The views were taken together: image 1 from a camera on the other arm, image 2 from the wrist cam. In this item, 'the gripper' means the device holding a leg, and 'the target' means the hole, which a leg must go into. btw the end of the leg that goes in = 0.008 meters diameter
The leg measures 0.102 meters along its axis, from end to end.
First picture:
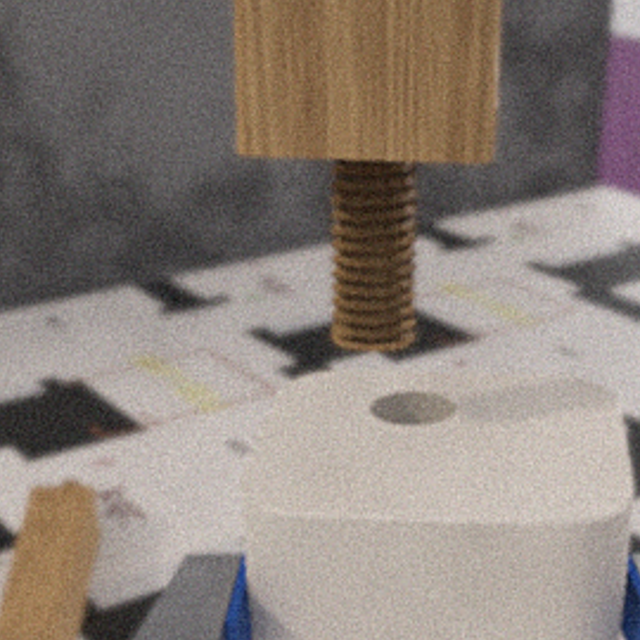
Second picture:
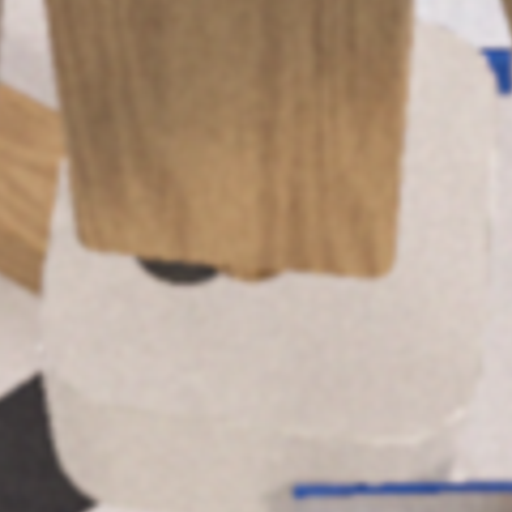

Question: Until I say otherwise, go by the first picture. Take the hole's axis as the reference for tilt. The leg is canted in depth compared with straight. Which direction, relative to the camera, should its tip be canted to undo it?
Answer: Away from the camera
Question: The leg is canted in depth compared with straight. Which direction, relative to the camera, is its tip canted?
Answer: Toward the camera
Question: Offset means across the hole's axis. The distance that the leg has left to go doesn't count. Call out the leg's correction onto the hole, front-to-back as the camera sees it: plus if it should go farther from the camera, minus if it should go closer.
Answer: +5.1 mm
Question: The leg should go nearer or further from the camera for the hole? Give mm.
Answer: Further, 5.1 mm.
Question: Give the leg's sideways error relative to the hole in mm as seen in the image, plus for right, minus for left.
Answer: -3.8 mm
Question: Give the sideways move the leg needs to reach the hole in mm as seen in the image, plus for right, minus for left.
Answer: +3.8 mm
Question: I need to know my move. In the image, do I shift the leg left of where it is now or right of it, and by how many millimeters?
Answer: Right of it, 3.8 mm
